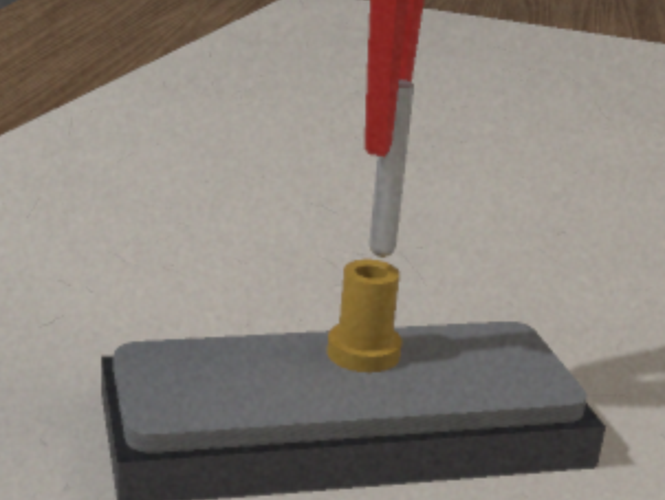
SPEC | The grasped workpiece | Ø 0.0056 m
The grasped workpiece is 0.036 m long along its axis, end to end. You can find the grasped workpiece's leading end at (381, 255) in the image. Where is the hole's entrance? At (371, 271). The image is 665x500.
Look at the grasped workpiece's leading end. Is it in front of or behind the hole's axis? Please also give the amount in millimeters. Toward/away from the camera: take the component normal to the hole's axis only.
behind, 1 mm

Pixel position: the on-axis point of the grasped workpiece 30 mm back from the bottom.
(396, 114)

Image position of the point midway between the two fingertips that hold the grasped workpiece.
(384, 145)

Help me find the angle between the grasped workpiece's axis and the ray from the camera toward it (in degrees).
65.2 degrees

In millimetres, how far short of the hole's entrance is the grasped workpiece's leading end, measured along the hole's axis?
3 mm

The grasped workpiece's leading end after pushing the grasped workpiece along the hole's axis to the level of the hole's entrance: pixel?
(379, 270)

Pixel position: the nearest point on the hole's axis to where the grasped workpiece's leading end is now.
(373, 256)

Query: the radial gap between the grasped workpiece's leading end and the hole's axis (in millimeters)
2 mm
